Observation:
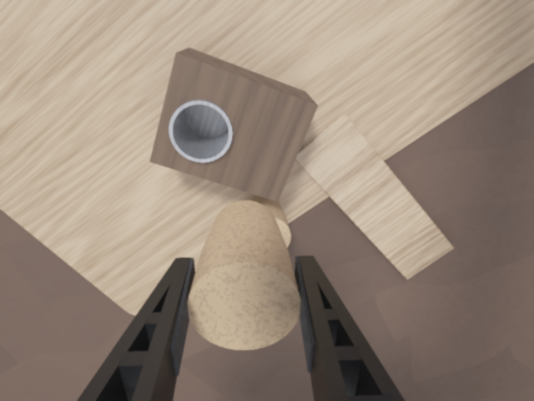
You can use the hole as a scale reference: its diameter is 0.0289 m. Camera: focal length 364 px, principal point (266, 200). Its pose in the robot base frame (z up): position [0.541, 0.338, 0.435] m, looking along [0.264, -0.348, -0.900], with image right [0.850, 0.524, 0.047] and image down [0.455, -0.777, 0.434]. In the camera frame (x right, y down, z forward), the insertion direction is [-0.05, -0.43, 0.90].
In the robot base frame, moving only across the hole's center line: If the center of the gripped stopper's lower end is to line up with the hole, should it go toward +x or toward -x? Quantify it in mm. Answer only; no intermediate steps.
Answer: 28.6 mm -x

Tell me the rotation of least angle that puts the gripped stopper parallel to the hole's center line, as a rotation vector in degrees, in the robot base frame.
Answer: [0, 0, 0]

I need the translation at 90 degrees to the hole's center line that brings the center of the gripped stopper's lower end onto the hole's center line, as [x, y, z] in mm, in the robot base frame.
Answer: [-28.6, 2.2, 0.0]

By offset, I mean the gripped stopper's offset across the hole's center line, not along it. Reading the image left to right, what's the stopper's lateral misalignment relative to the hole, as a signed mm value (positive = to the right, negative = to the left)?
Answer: +26.4 mm

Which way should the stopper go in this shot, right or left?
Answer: It should go left.

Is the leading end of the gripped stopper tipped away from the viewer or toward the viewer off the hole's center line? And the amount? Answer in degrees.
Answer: 0.2° away

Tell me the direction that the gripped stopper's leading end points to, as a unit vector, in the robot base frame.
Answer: [0.00, 0.00, -1.00]

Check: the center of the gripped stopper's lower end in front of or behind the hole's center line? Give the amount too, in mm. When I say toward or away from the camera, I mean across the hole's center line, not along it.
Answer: 11.1 mm behind
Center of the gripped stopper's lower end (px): (245, 228)
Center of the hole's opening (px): (200, 132)
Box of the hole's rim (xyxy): [172, 104, 228, 159]
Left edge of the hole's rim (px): (172, 126)
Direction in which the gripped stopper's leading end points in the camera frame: [-0.05, -0.43, 0.90]
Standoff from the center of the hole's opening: 70.6 mm
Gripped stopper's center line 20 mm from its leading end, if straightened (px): (245, 260)
